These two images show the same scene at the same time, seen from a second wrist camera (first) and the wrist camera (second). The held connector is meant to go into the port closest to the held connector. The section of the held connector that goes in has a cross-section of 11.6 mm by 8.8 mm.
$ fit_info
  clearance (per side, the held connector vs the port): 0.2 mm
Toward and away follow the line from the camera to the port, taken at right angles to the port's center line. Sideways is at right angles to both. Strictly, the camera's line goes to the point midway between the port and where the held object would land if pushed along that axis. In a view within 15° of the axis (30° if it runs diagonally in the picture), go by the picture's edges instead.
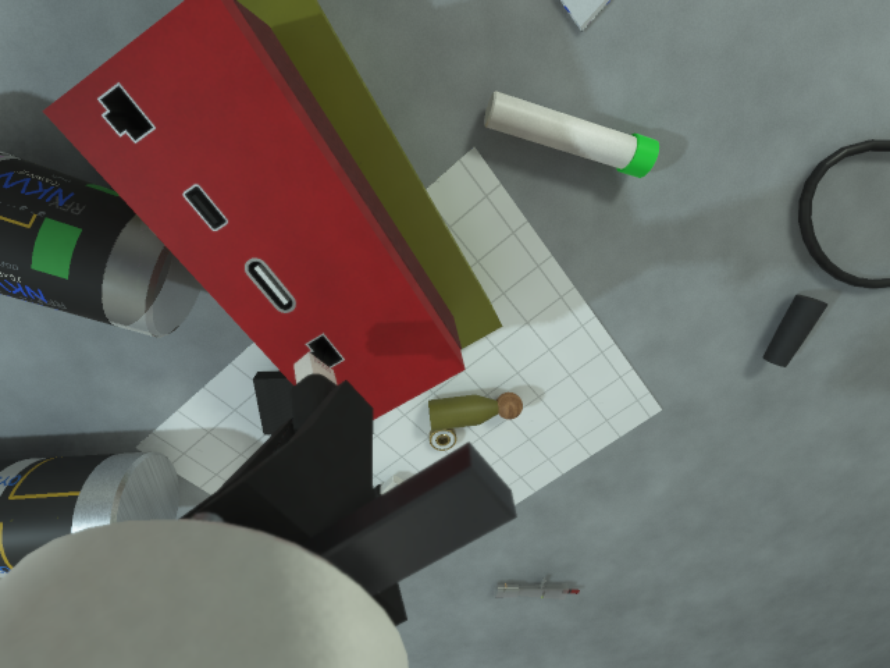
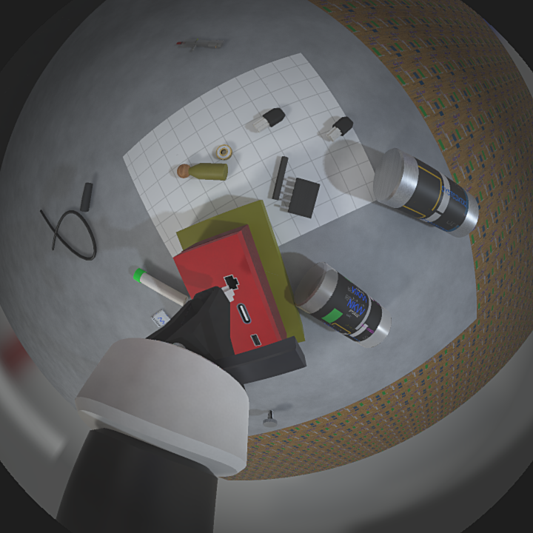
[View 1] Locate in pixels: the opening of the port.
(325, 351)
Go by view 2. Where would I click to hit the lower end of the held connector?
(227, 293)
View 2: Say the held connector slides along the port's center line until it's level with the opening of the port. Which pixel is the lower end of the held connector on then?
(231, 285)
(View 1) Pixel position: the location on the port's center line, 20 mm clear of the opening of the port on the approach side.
(315, 379)
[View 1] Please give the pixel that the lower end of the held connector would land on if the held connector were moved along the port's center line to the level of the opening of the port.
(321, 347)
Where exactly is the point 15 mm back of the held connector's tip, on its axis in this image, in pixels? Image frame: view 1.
(319, 394)
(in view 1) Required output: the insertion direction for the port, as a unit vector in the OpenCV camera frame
[-0.09, -0.44, 0.90]
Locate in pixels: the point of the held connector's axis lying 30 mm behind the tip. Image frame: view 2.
(205, 305)
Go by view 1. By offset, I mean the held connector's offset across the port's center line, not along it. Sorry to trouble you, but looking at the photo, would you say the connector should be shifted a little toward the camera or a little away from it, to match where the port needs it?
away
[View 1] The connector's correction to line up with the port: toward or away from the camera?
Away
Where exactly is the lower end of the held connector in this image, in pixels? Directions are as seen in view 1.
(313, 367)
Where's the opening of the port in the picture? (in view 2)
(230, 283)
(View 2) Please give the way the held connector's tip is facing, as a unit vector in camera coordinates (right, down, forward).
[0.30, -0.12, 0.95]
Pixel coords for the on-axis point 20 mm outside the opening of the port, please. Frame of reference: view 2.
(224, 294)
